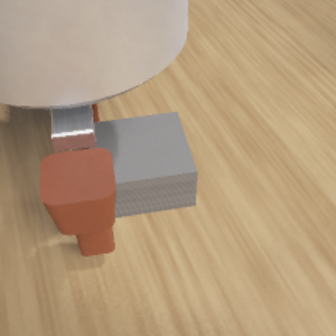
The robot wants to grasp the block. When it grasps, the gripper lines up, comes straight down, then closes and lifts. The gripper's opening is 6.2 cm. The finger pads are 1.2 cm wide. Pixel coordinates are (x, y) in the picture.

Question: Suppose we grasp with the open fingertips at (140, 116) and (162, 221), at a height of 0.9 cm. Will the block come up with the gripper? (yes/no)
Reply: yes
